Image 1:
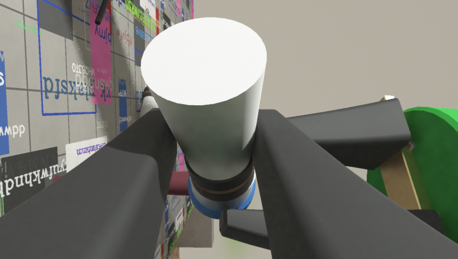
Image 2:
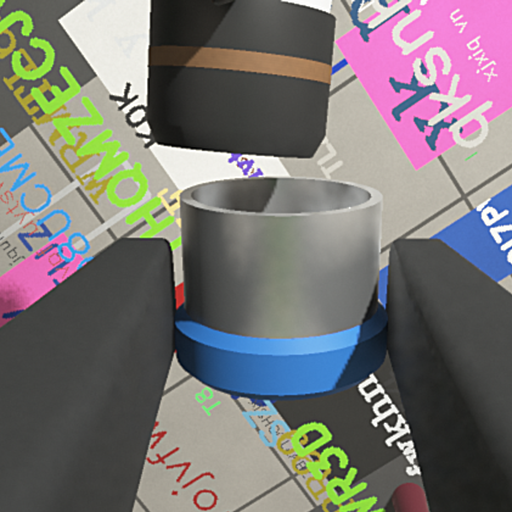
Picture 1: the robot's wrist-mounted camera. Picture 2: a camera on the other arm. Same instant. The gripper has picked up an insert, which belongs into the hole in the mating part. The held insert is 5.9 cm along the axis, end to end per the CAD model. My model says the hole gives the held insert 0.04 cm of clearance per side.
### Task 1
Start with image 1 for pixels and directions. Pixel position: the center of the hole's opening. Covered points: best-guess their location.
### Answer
(222, 166)

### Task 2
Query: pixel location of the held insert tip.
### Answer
(223, 175)

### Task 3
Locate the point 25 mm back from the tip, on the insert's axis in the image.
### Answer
(216, 138)

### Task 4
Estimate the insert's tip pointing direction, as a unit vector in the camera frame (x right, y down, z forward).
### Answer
[0.06, 0.57, 0.82]

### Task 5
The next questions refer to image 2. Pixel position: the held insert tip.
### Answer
(235, 150)

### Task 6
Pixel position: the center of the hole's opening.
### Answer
(281, 193)

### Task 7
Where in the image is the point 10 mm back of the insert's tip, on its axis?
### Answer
(240, 71)

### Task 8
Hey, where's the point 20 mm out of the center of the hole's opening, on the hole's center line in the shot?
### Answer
(281, 35)

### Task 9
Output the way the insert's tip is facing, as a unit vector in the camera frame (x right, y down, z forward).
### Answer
[-0.09, 0.97, 0.22]

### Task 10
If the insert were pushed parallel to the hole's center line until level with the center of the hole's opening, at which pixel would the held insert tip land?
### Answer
(236, 193)

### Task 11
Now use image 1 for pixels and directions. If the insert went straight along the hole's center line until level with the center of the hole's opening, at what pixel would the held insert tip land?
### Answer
(222, 180)

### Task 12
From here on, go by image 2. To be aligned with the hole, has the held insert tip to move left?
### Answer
No

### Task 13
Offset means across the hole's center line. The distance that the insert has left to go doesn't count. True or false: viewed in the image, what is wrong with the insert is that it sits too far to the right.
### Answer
False

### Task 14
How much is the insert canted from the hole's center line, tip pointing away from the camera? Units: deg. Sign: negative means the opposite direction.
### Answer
-5.7

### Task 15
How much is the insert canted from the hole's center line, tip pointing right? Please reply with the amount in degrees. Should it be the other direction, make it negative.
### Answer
-4.7

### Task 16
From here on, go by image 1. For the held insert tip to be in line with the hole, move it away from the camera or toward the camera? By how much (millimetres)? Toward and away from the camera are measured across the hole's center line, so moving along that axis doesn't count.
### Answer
Away, 6.0 mm

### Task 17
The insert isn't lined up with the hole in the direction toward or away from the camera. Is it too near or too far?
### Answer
Too near
